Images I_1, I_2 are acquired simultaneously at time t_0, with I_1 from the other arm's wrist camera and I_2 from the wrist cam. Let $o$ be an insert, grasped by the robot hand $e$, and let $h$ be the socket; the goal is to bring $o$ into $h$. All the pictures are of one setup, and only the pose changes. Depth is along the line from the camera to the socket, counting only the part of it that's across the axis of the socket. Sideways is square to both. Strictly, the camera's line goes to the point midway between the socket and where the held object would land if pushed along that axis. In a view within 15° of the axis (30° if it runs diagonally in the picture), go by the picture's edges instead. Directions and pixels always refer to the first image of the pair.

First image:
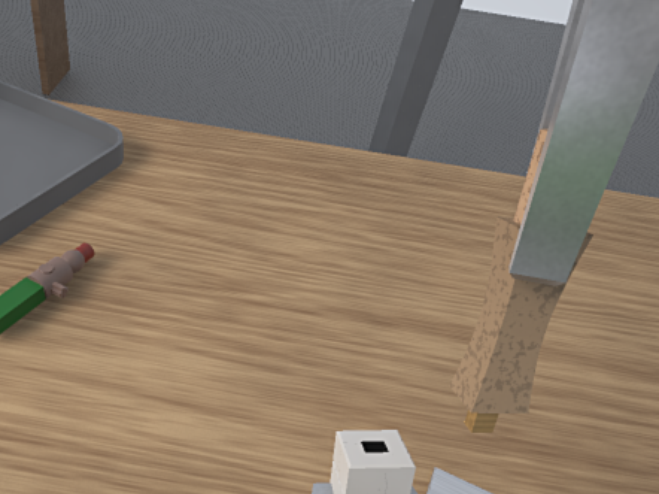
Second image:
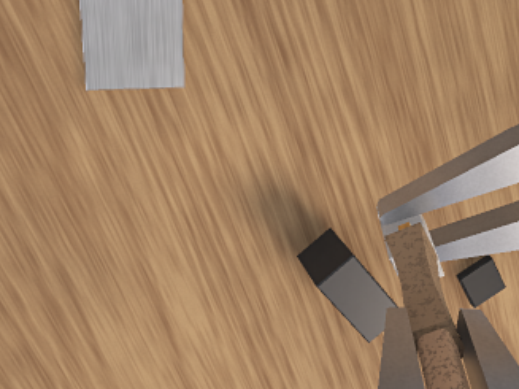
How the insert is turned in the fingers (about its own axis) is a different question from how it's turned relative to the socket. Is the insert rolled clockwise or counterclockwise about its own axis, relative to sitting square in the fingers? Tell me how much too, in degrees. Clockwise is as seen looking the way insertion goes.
Counterclockwise, 28°
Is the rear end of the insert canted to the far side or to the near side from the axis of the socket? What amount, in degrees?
Far side, 2°
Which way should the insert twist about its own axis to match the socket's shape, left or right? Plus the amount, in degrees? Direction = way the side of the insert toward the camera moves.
Left, 2°

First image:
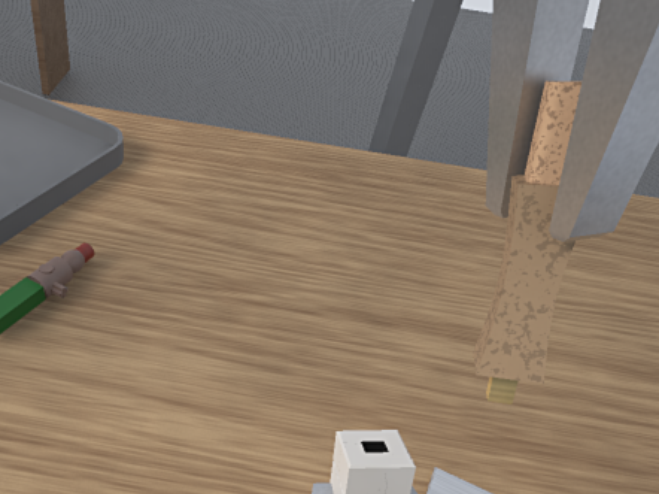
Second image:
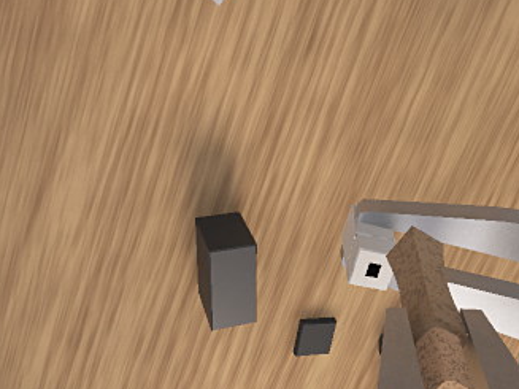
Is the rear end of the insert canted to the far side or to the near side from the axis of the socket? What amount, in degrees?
Far side, 2°

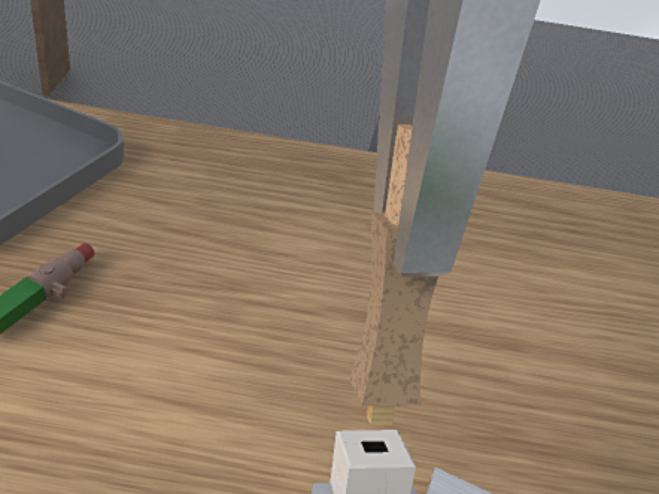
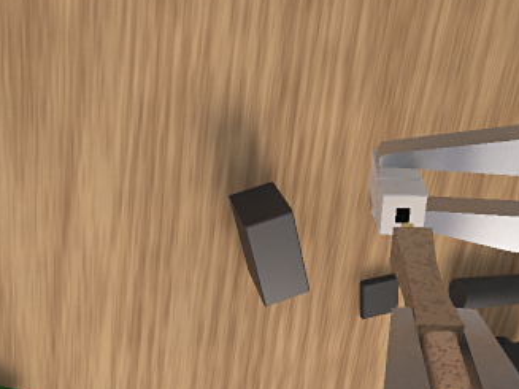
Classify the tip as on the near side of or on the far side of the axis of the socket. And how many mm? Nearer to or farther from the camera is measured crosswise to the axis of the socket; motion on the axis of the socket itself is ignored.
0 mm
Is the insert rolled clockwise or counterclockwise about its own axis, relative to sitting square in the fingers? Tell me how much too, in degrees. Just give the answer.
0°
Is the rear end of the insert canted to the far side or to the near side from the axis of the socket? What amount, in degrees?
0°
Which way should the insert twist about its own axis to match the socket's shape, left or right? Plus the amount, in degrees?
0°
